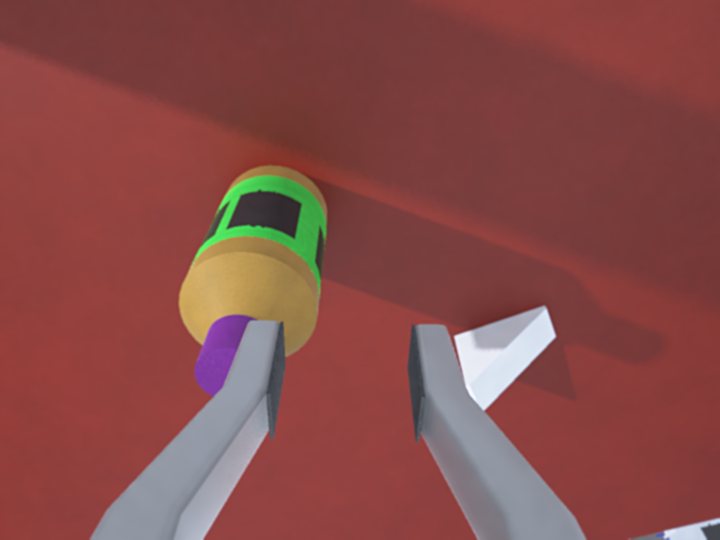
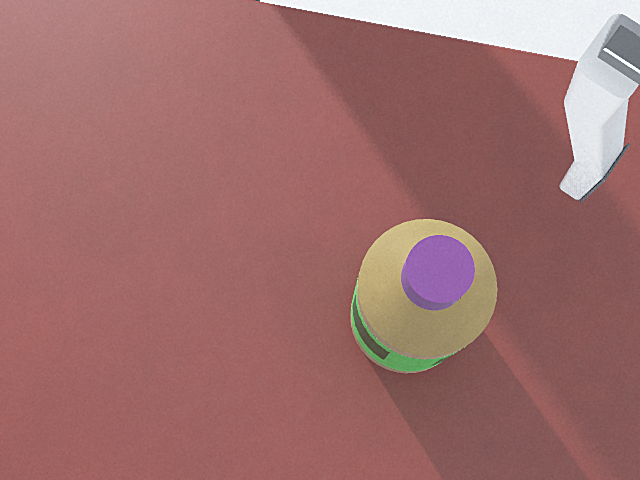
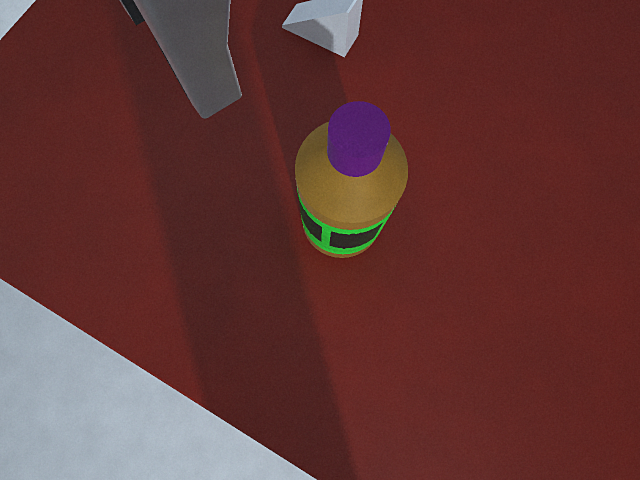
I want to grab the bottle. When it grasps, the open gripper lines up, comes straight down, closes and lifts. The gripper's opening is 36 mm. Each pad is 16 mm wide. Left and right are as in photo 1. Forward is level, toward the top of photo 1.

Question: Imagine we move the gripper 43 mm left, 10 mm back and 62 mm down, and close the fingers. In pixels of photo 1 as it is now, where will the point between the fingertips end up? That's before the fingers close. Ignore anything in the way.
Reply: (239, 261)

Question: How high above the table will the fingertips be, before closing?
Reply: 119 mm

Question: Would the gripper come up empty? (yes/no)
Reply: yes

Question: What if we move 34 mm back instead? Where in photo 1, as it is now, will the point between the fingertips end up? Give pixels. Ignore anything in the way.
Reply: (348, 426)

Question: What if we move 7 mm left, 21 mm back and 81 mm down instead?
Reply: (334, 262)

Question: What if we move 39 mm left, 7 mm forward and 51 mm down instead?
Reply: (241, 236)

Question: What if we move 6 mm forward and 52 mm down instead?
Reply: (349, 239)
